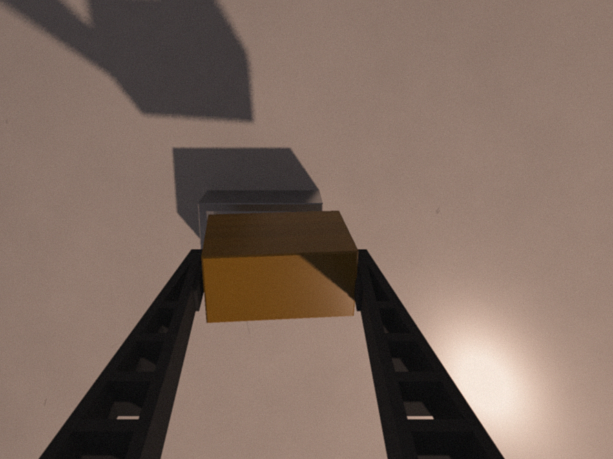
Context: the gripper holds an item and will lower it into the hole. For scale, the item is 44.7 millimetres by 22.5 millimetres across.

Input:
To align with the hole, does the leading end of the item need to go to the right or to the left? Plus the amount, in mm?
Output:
5.4 mm left
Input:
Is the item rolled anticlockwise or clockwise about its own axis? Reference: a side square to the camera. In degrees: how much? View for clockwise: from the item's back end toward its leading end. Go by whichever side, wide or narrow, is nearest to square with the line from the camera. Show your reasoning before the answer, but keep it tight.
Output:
Across its leading end, its midline runs from [211, 243] to [335, 239]
Square to the camera, that would run from [212, 250] to [335, 232]
So it's rolled about 7° clockwise
Answer: 7° clockwise
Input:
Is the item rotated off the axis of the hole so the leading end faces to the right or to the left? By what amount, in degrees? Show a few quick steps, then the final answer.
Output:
Leading end at [274, 241]
30 mm back along its center line: [280, 286]
If it were straight, that would be at [271, 275]
The difference has a component of 10.8 px to the right
At about 3.42 px/mm, that's 10.8 / 3.42 = 3.2 mm
Its back end leans asin(3.2 / 30) = 6° that way, so its leading end points to the left
Answer: 6° left
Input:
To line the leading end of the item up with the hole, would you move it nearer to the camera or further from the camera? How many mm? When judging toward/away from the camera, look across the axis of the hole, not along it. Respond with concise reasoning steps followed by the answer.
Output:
Leading end at [274, 241], hole at [260, 237]
Gap along the axis ≈ 33.8 mm
Pushed straight in, it lands at [276, 214]
Its miss has a component of 25.0 px nearer to the camera
Scale that way ≈ 2.24 px/mm
Offset = 25.0 / 2.24 = 11.2 mm
Answer: 11.2 mm further
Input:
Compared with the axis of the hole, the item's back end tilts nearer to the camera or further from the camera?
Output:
Further
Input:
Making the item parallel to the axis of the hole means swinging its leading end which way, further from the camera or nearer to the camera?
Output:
Further
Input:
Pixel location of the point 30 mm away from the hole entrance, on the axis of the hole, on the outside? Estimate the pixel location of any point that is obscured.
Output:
[256, 264]
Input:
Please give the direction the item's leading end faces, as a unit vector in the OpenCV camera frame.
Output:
[-0.09, -0.39, 0.92]
